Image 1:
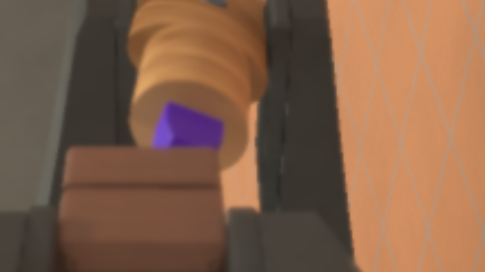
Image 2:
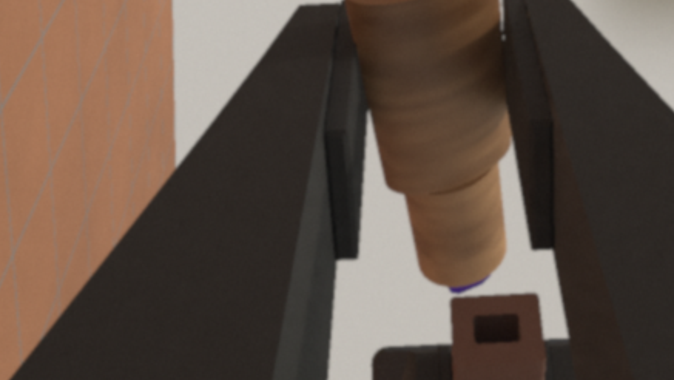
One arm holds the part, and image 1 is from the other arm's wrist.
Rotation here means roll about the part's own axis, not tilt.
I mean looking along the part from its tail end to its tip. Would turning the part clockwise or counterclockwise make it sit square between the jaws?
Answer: Clockwise
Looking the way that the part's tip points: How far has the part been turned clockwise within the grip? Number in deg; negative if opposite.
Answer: -20.6
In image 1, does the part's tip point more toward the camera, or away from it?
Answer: Toward
